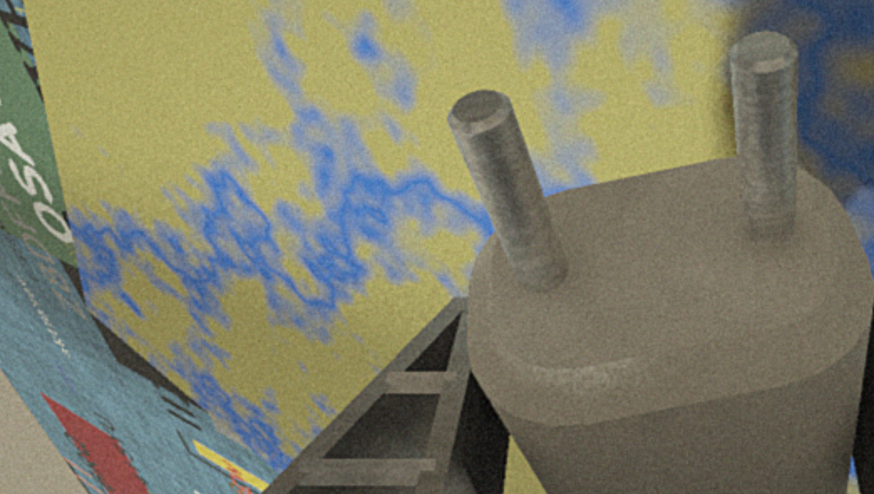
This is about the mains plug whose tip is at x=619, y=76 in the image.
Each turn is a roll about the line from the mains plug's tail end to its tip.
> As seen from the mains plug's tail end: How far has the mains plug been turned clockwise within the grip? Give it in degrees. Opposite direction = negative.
8

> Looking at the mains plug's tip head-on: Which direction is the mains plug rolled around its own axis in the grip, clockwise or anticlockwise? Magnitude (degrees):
anticlockwise, 8°

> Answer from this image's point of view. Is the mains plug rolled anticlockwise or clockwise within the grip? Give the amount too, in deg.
anticlockwise, 8°

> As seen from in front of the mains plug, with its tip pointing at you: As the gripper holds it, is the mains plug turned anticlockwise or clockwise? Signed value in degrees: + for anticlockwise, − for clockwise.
8
